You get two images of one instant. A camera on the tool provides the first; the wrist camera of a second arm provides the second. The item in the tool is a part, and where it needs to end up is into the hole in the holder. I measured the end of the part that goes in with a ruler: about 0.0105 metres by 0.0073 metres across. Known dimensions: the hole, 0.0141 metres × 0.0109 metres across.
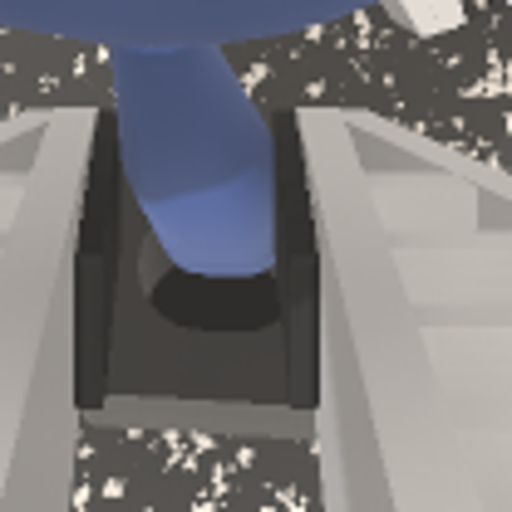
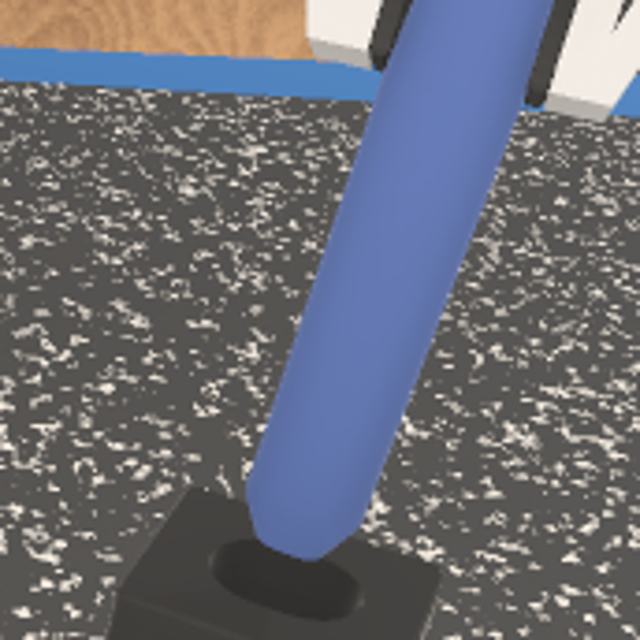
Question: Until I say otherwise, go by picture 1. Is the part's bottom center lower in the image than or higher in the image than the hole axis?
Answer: Higher
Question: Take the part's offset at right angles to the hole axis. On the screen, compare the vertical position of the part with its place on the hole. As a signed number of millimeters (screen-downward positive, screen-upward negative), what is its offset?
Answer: -1.8 mm
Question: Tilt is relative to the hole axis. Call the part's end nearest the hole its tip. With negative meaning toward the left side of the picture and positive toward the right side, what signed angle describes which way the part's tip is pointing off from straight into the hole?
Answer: +3.2°
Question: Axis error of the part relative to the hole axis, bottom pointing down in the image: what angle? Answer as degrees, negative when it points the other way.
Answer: -0.8
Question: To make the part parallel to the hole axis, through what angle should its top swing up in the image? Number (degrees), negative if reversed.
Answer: 0.8
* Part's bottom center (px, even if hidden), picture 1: [226, 236]
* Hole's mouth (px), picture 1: [221, 266]
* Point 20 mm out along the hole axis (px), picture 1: [223, 231]
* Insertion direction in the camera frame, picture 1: [0.00, 0.32, 0.95]
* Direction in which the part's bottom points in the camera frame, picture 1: [0.06, 0.31, 0.95]
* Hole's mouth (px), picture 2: [285, 578]
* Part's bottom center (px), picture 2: [289, 541]
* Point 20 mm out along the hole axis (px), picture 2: [341, 384]
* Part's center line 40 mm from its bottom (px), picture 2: [445, 108]
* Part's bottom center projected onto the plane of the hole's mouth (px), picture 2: [276, 587]
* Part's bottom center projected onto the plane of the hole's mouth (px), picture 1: [225, 245]
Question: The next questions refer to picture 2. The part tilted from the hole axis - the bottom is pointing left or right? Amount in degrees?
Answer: Left, 3.3°
